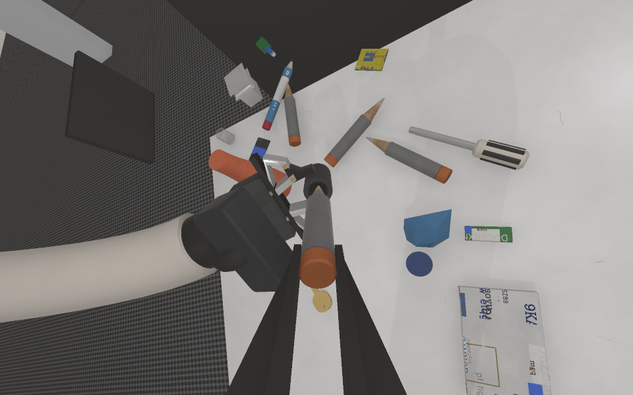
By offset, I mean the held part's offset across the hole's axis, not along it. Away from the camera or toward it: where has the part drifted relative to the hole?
Toward it
